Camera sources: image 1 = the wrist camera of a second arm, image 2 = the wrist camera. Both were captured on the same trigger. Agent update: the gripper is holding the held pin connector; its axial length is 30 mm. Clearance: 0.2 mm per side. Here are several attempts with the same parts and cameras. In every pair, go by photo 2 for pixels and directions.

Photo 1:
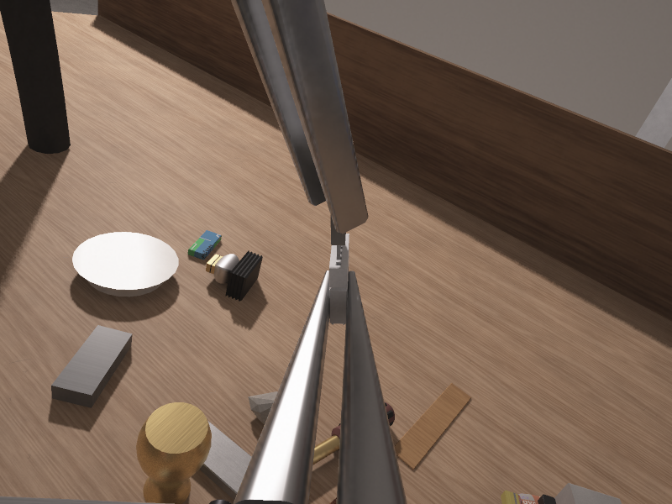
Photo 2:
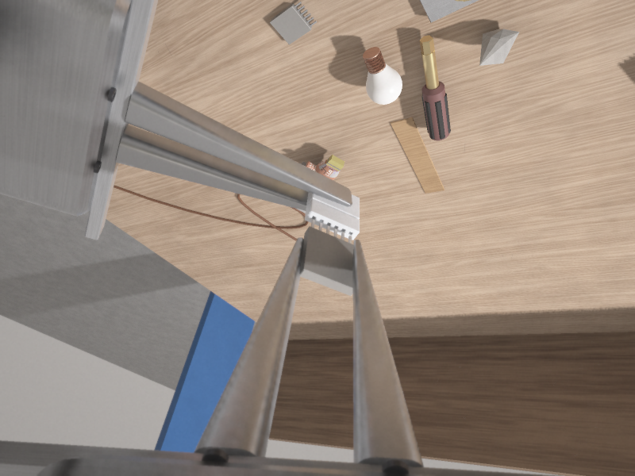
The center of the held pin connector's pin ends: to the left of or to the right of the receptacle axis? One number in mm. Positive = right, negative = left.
0.0

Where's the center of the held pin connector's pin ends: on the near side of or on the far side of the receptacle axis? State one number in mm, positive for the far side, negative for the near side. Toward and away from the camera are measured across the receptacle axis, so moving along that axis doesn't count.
-0.1

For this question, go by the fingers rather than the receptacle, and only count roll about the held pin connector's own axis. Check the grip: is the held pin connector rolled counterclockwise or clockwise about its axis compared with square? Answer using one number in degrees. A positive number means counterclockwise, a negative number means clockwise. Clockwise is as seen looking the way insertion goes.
-28

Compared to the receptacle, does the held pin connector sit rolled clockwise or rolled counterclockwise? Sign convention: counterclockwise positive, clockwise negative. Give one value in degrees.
0
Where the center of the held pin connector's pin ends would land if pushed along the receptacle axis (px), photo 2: x=332, y=225
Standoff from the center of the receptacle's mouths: 1.8 mm

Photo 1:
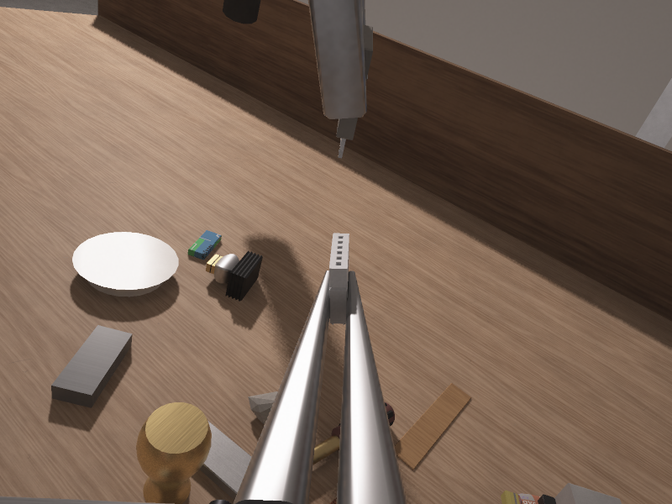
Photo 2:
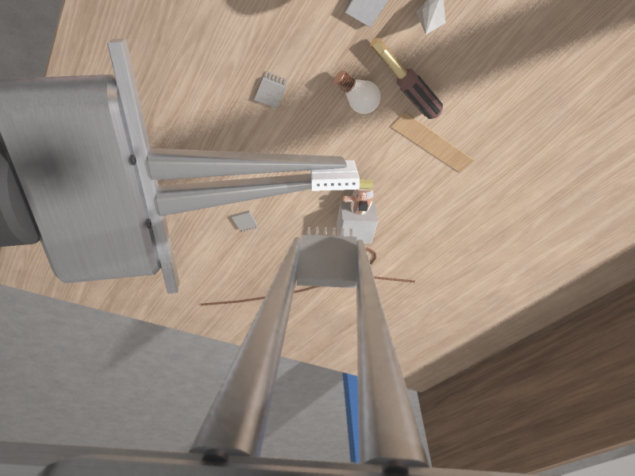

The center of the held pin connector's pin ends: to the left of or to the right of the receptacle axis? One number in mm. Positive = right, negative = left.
-5.8

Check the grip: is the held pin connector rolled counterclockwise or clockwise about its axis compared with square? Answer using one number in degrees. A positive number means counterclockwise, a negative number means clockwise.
0

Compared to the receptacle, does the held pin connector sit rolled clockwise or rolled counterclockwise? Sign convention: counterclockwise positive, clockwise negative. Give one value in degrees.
0
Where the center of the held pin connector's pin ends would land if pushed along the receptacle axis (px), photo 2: x=324, y=186
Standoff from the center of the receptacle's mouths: 39.8 mm

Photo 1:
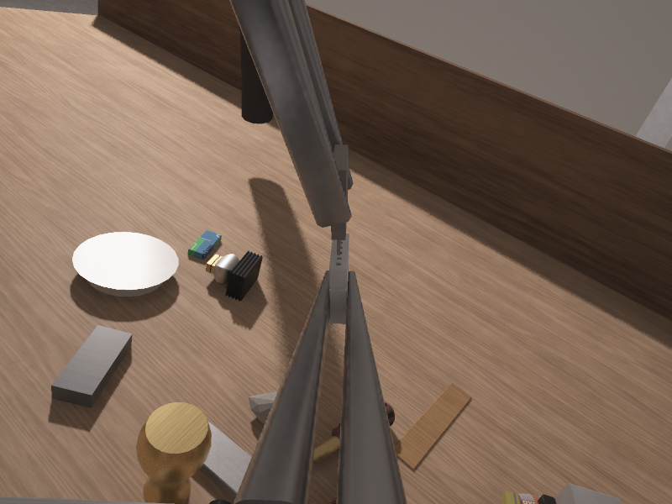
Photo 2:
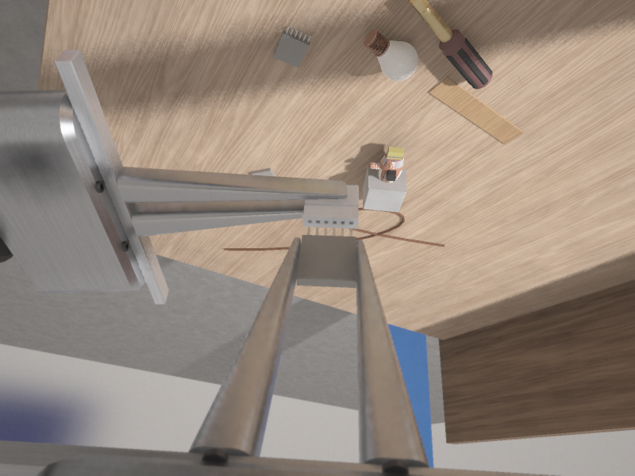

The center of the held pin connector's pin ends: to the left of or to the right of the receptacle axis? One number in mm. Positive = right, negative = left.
0.0

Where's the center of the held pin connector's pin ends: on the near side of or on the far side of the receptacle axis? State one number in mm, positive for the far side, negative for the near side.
0.0

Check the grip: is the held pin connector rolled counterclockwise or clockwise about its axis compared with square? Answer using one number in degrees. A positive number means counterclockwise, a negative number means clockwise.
0

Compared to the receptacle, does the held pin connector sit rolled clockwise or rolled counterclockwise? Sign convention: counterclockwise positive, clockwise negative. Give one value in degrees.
0
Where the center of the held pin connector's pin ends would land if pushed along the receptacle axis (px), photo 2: x=330, y=222
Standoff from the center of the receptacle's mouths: 3.6 mm
